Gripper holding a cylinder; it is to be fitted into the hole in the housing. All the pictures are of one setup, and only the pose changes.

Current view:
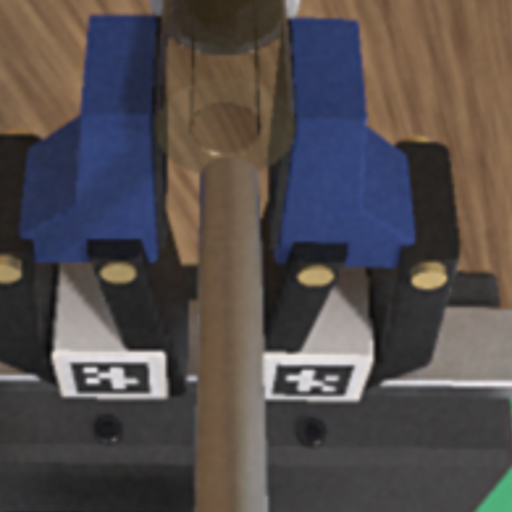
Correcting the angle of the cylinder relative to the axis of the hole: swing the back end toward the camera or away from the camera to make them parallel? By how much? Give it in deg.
0 degrees
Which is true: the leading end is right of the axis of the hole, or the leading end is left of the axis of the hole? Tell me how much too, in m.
0.000 m
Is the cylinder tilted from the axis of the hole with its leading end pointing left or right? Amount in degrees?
0 degrees

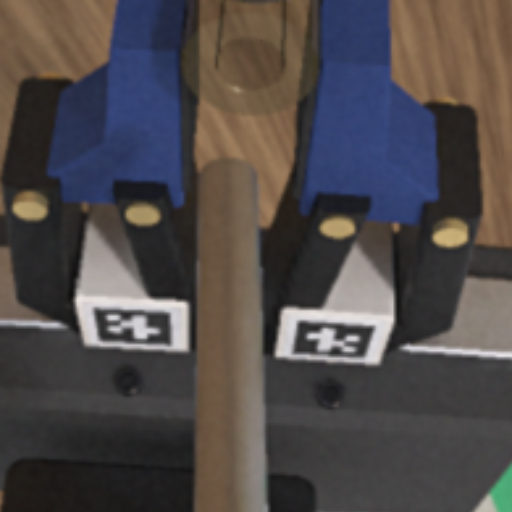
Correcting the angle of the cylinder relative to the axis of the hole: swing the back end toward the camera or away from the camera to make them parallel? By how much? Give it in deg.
0 degrees
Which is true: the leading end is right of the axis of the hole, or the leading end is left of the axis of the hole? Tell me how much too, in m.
Left, 0.001 m
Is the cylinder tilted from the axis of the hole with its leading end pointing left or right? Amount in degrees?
Left, 3 degrees

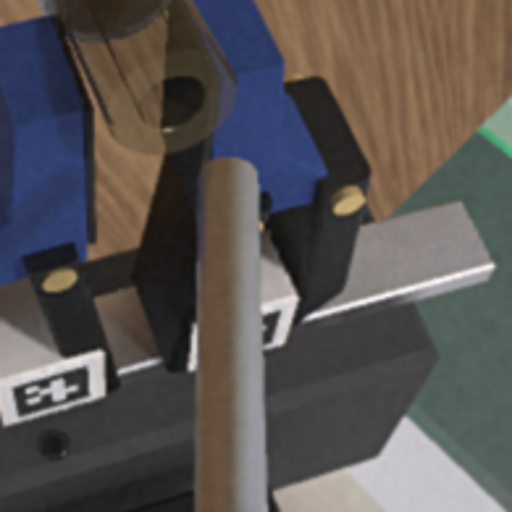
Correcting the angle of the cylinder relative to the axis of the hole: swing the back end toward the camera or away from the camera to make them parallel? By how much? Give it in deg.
Away, 7 degrees
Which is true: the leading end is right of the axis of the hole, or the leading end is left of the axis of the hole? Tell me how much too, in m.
Right, 0.002 m
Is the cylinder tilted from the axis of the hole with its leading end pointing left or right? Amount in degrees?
Right, 19 degrees

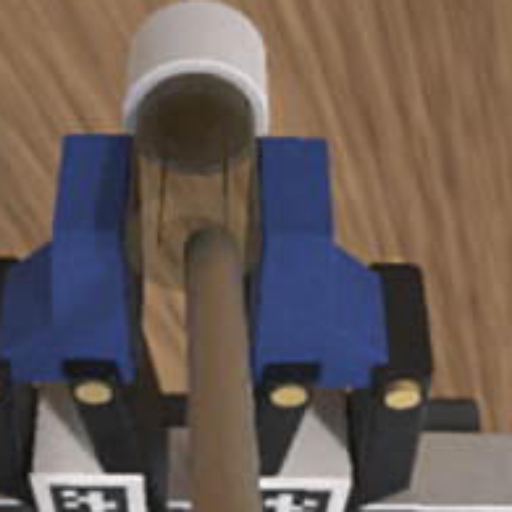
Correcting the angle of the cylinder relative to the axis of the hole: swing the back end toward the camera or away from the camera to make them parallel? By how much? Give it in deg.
Away, 6 degrees
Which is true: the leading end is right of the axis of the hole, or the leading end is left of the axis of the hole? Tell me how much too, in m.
Right, 0.002 m
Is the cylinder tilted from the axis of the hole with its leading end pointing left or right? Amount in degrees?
Left, 2 degrees

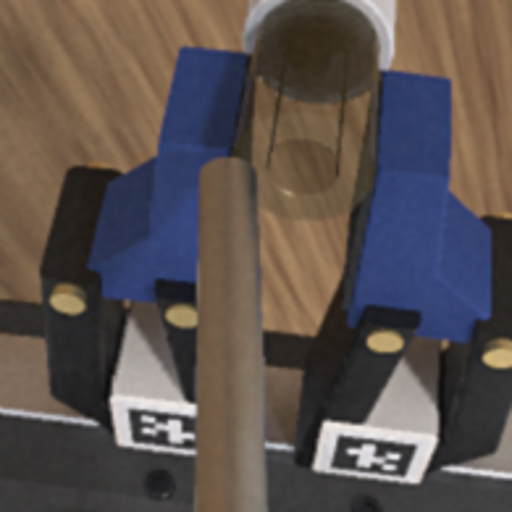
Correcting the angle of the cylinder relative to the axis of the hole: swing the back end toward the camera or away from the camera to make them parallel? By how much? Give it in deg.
Toward, 4 degrees
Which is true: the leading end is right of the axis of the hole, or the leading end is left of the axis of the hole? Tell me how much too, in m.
Left, 0.007 m
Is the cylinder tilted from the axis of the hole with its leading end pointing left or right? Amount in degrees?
Left, 8 degrees

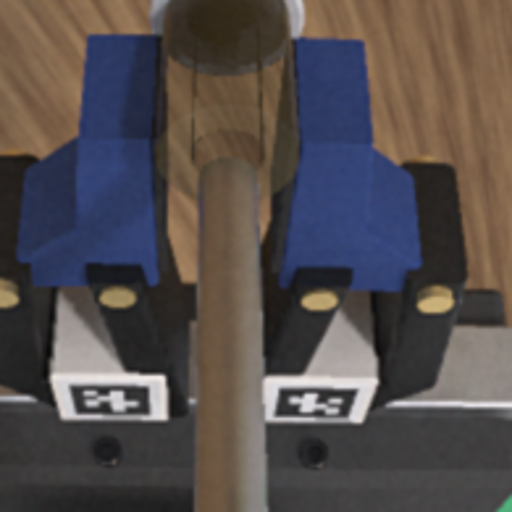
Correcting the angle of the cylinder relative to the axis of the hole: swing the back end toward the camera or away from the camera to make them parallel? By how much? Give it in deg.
0 degrees
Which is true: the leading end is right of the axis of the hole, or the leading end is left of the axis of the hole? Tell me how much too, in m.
0.000 m
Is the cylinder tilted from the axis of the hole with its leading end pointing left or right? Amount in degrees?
0 degrees

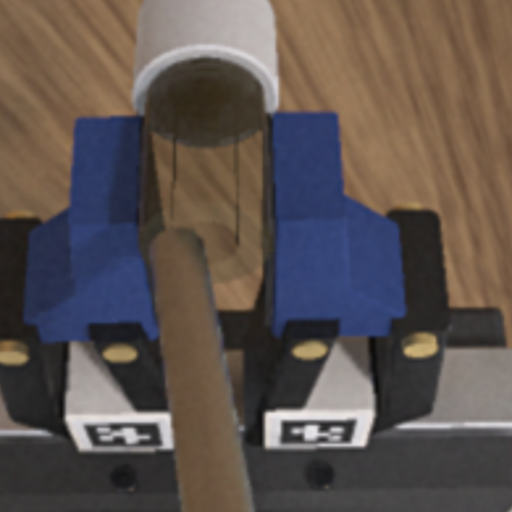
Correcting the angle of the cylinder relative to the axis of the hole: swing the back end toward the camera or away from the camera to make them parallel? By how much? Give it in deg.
Away, 16 degrees
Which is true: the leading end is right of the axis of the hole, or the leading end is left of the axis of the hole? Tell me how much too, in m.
Left, 0.003 m
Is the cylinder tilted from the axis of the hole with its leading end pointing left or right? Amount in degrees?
Left, 6 degrees

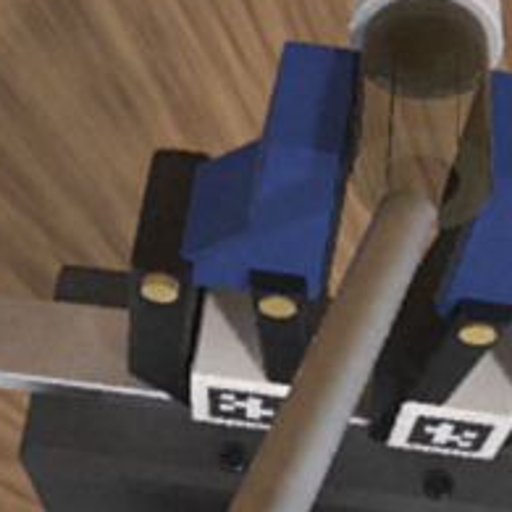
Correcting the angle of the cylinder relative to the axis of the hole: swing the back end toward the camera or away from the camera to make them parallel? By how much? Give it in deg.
Away, 3 degrees
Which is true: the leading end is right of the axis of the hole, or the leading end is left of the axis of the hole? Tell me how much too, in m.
Left, 0.001 m
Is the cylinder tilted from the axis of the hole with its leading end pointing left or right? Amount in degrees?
Right, 16 degrees
